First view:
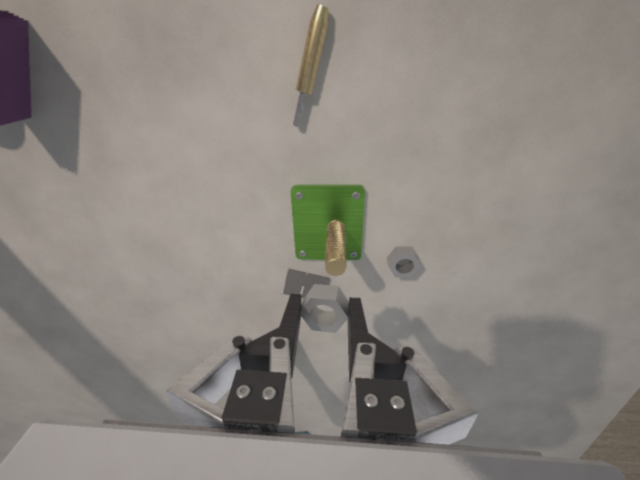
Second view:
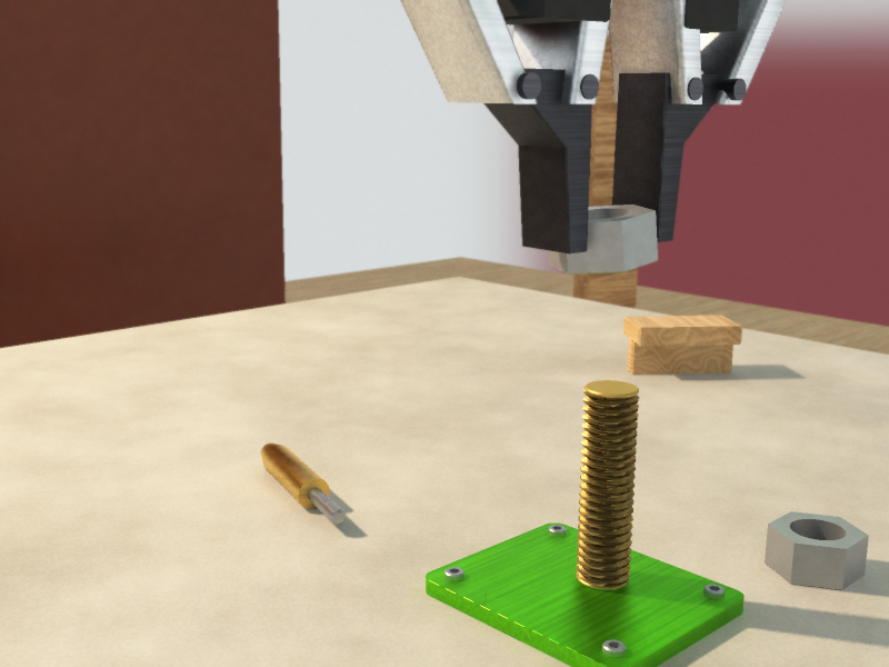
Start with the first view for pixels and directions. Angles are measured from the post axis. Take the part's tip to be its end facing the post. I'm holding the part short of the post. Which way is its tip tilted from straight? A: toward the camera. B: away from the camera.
B

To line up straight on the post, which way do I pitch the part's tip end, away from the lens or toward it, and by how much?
Toward the lens, 3°

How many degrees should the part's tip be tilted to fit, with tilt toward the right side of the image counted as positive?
-6°

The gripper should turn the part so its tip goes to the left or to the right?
So the tip goes to the left.

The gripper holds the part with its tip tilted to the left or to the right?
The tip is tilted to the right.

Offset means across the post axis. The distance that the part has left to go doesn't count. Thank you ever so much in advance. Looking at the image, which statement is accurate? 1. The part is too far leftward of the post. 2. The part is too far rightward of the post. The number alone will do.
1

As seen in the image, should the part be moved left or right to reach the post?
Right

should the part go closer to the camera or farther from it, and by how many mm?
farther from the camera, 1 mm

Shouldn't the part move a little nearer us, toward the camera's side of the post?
No

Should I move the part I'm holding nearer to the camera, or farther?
I should move it farther.
